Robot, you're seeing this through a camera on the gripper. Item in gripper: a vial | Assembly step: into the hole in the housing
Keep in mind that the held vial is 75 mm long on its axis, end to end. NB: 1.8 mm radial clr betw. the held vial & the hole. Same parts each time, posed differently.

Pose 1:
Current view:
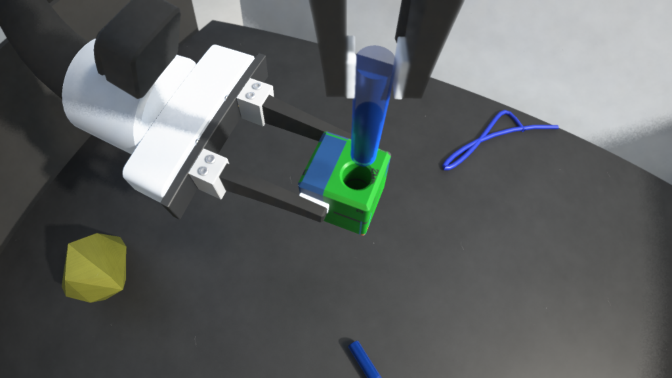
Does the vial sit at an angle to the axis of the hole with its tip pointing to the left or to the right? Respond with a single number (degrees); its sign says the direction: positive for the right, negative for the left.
-1

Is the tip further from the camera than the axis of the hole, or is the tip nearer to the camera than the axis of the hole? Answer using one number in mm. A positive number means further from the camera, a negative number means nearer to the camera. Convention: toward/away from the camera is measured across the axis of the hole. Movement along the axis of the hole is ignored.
-1

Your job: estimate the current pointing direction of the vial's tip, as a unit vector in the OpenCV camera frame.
[0.02, 0.27, 0.96]

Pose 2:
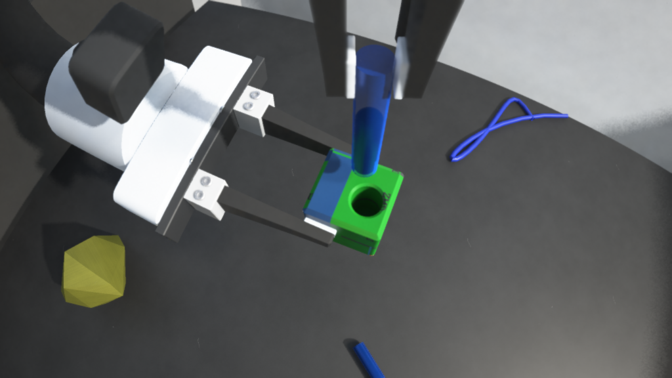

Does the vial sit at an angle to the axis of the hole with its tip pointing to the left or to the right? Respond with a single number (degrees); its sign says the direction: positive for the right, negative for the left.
0

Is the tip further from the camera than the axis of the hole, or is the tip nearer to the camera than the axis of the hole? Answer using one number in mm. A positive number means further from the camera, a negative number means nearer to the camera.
12

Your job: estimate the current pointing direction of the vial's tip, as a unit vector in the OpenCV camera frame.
[0.02, 0.35, 0.93]

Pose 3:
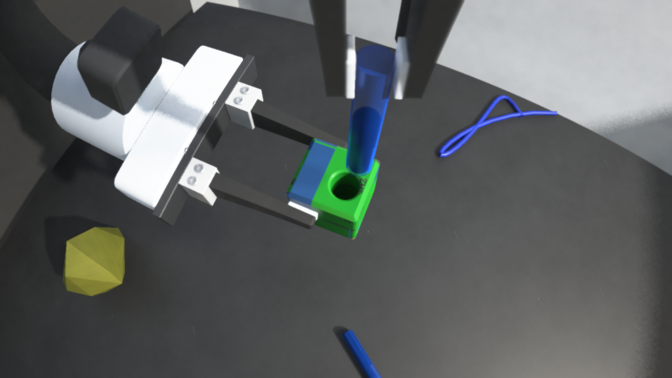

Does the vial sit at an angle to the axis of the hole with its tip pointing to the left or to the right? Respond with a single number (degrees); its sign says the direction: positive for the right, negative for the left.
-2

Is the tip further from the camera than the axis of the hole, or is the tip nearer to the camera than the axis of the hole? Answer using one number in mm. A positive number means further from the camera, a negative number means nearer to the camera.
1

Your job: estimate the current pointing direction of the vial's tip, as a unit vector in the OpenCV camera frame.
[-0.01, 0.35, 0.94]

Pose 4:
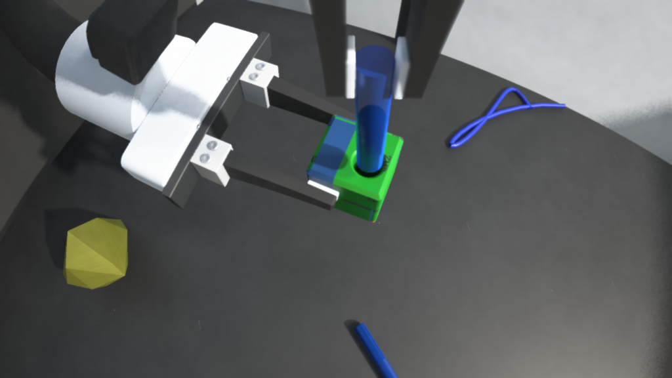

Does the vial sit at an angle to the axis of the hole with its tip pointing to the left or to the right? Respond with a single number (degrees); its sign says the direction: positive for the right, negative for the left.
2

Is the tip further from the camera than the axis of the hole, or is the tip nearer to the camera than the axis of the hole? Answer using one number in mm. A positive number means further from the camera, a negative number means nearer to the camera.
-5

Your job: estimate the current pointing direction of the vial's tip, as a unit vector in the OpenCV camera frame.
[0.06, 0.32, 0.95]

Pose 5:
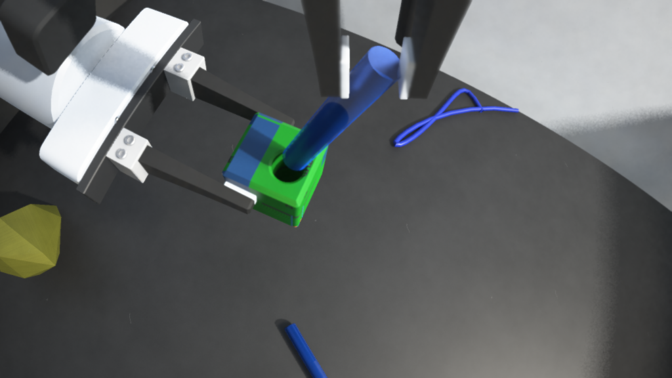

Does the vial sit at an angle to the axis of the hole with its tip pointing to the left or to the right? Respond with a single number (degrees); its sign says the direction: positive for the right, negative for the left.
-20

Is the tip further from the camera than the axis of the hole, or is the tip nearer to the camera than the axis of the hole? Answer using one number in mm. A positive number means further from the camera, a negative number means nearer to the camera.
1

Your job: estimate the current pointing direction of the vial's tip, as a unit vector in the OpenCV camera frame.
[-0.44, 0.31, 0.84]

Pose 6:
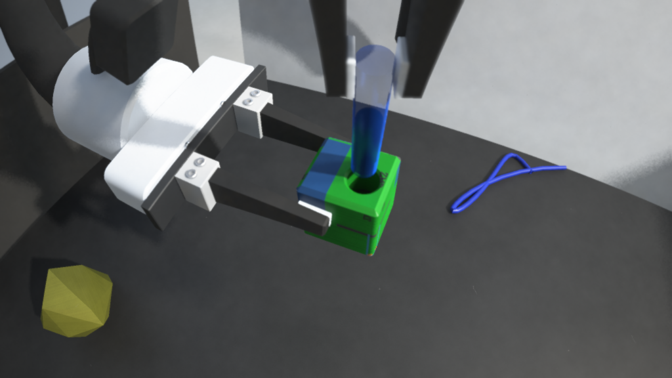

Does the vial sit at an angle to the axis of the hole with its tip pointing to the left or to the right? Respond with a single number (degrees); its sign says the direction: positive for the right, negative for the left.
-1

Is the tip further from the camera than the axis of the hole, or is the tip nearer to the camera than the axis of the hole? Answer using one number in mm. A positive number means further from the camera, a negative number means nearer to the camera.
5

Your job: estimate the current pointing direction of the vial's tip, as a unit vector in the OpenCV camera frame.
[0.02, 0.36, 0.93]

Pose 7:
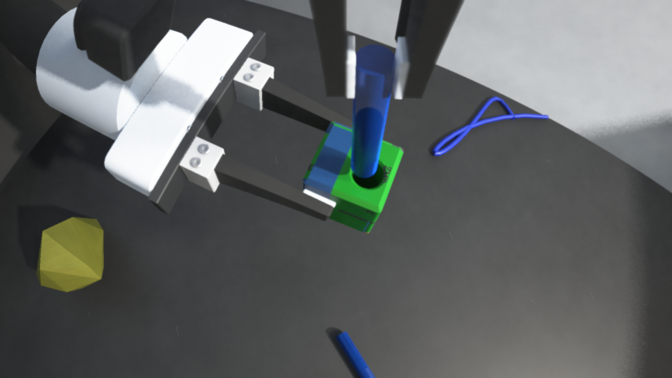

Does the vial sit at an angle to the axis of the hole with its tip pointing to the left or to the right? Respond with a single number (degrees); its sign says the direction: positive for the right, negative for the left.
4

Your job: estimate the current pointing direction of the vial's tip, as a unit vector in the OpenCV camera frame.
[0.02, 0.36, 0.93]

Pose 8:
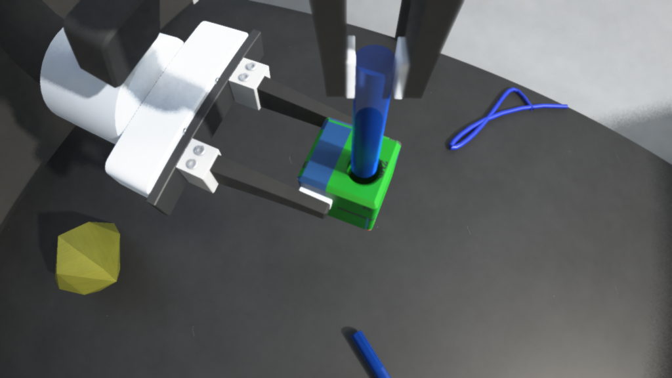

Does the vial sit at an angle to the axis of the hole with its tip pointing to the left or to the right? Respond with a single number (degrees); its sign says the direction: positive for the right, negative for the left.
0

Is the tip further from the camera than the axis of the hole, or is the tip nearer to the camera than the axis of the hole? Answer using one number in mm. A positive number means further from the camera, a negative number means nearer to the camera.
0

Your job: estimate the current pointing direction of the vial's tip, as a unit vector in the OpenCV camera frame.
[0.02, 0.36, 0.93]
